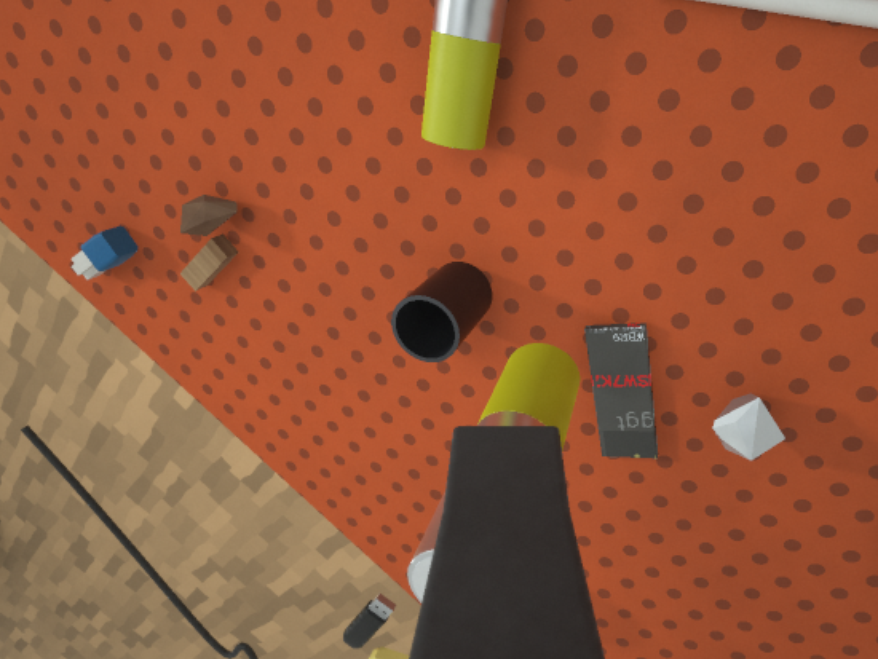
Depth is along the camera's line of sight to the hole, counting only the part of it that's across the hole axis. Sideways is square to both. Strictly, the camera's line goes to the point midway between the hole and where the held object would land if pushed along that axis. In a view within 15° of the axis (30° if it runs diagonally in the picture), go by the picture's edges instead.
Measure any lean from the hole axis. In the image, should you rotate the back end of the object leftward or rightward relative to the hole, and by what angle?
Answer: Leftward, 3°
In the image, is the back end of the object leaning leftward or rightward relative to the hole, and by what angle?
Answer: Rightward, 3°
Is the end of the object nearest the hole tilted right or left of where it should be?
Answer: left
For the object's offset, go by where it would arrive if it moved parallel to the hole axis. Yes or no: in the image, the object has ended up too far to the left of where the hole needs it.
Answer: No
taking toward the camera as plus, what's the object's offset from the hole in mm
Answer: +27.7 mm
